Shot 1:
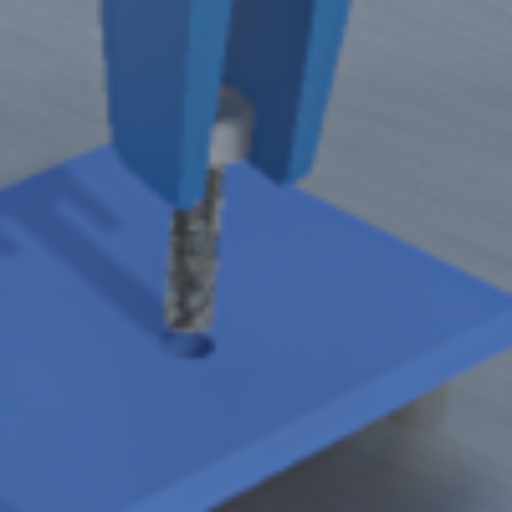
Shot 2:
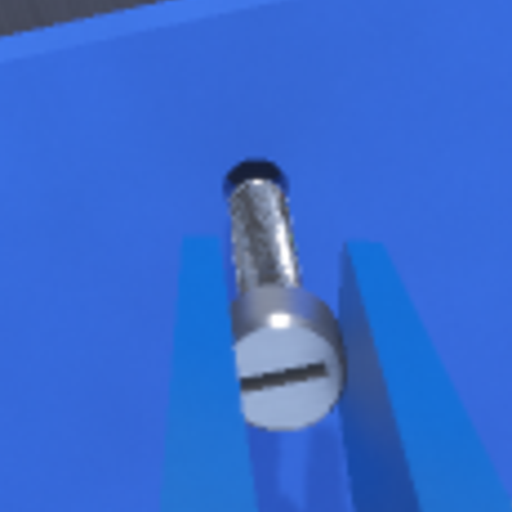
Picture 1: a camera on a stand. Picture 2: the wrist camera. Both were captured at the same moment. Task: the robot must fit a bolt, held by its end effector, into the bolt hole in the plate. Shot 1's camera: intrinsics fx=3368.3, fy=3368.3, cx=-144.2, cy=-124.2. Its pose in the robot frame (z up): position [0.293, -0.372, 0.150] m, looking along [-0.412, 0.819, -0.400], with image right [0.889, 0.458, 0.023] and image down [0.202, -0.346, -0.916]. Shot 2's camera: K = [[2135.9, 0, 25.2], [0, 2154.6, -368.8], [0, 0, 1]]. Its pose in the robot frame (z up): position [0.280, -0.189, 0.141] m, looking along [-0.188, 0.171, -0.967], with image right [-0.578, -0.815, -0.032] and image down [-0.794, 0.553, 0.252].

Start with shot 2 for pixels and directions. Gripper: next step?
It's lined up and straight, so guide it straight in.
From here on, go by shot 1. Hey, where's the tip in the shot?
(187, 322)
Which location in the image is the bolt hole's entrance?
(186, 344)
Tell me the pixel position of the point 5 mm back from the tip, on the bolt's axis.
(191, 266)
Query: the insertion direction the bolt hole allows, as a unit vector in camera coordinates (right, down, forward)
[-0.02, 0.92, 0.40]
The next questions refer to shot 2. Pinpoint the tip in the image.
(258, 204)
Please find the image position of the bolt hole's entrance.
(255, 188)
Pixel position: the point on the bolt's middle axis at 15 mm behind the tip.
(276, 334)
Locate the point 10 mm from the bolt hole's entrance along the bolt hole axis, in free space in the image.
(267, 269)
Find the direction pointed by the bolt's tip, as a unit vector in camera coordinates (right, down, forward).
[0.03, -0.25, 0.97]
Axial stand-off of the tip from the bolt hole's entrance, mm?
2 mm
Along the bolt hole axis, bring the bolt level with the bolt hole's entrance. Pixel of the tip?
(255, 189)
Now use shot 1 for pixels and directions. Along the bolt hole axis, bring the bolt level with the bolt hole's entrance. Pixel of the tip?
(186, 344)
